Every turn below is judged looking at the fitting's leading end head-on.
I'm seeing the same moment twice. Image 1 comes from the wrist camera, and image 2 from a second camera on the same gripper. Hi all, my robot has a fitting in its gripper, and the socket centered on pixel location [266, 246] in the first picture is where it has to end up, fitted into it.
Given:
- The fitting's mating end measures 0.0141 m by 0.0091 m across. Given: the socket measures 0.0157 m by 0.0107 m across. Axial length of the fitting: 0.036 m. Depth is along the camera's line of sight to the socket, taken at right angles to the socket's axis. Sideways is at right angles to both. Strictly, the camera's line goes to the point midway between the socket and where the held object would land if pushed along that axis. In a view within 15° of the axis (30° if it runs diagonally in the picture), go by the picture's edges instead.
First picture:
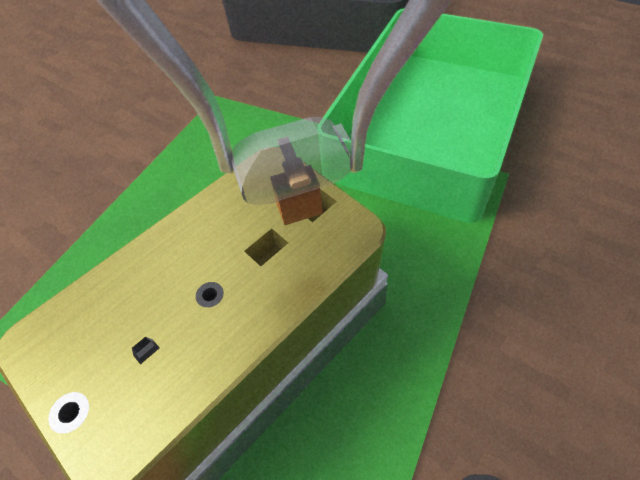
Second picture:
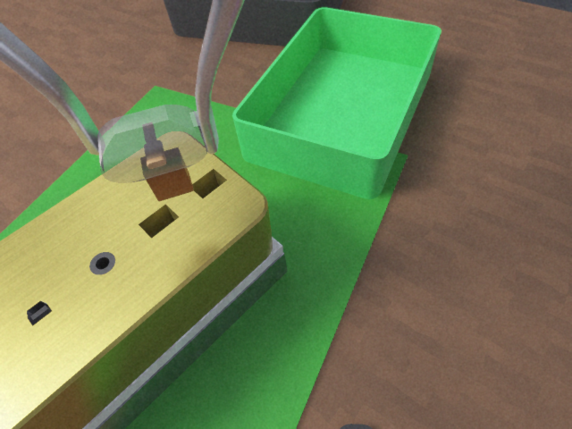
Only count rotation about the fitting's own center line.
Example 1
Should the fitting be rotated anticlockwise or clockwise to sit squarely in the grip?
anticlockwise

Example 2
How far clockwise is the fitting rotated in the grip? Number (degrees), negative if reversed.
+18
